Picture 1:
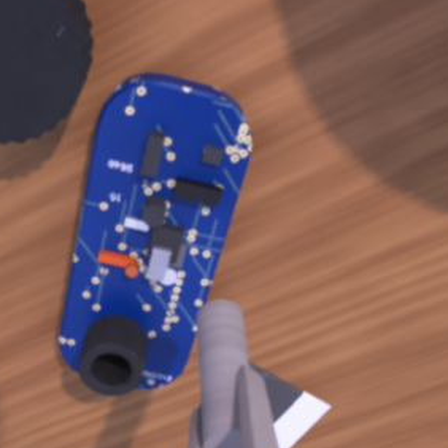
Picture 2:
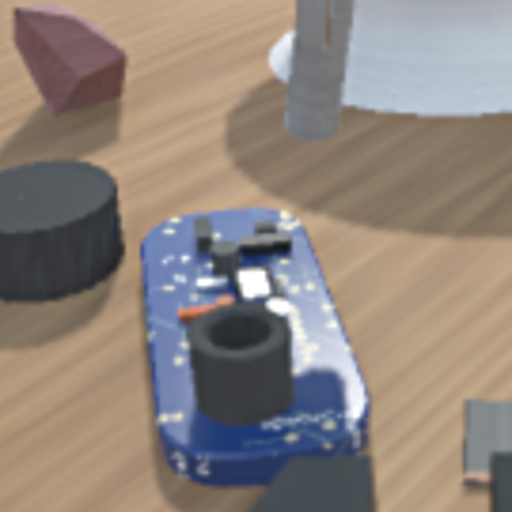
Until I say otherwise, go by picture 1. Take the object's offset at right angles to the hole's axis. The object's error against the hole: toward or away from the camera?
Toward
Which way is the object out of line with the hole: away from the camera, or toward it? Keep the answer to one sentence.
It is out of line toward the camera.
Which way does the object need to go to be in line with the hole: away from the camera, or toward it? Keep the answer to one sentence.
It needs to go away from the camera.
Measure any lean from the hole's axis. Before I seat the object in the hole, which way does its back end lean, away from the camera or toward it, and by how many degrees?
Away from the camera, by 11 degrees.
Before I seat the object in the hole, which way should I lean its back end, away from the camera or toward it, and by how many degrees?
Toward the camera, by 11 degrees.
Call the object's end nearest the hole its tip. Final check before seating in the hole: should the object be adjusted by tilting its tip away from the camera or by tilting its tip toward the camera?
It should be adjusted by tilting its tip 11° away from the camera.
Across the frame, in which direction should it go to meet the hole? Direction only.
left
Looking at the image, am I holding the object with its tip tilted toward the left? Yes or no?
Yes
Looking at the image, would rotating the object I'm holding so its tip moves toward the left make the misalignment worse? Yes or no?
Yes
